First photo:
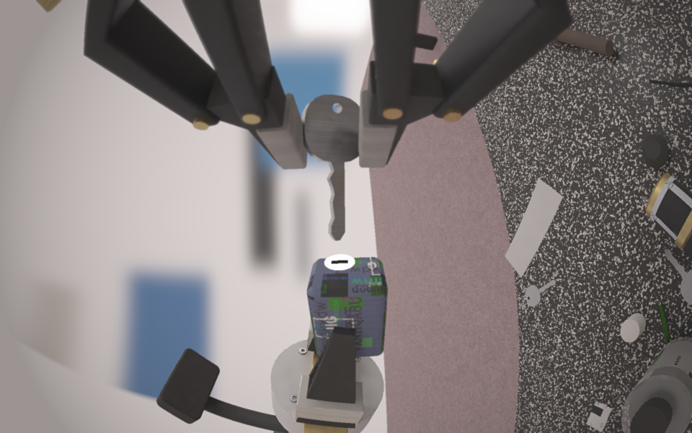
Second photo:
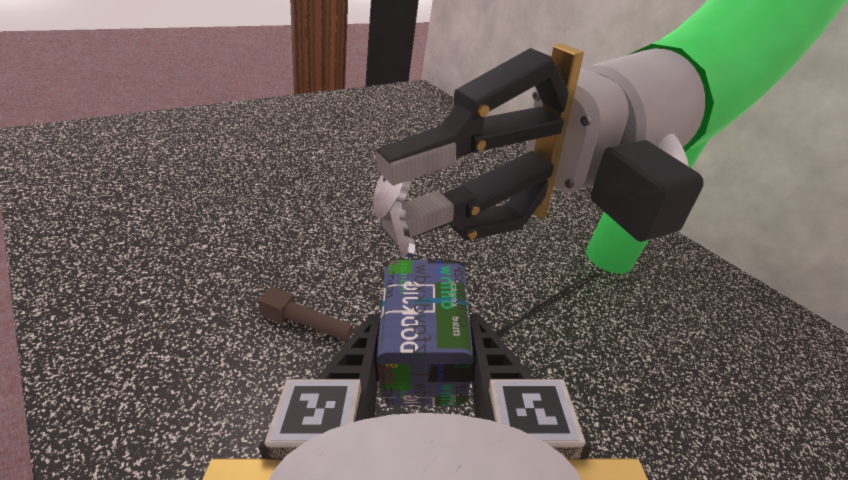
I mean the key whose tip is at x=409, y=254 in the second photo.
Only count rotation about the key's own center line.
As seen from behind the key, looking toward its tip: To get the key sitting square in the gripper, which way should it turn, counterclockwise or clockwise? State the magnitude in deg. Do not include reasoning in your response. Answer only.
clockwise, 31 degrees

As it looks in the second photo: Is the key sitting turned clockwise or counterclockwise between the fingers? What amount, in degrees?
clockwise, 31 degrees

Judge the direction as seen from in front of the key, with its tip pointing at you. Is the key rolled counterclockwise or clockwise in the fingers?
clockwise
